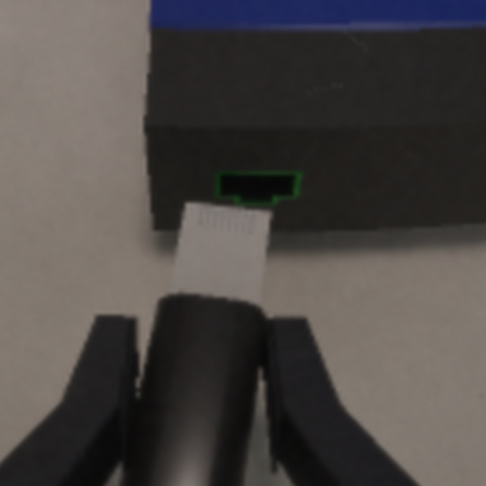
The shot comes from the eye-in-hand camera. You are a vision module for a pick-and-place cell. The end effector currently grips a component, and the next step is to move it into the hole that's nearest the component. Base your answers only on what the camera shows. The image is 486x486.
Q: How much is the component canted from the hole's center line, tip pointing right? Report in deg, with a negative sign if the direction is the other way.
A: 7.2
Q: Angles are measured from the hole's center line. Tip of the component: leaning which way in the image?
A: Right
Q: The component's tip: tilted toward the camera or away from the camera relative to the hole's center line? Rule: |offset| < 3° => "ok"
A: ok
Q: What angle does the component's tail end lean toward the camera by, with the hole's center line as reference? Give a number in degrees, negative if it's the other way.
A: 0.9
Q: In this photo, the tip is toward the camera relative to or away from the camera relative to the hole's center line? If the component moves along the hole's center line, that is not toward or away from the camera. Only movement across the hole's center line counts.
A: Toward
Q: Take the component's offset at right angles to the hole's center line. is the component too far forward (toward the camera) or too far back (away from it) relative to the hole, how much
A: too far forward, 15.4 mm
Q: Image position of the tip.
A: (227, 217)
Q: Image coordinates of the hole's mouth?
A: (257, 185)
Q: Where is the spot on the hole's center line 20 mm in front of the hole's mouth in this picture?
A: (259, 296)
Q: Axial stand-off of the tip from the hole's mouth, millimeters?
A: 13.9 mm
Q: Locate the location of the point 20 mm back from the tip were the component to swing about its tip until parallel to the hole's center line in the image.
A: (226, 348)
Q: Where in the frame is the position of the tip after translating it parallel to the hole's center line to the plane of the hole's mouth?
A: (228, 136)
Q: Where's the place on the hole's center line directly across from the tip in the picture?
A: (258, 261)
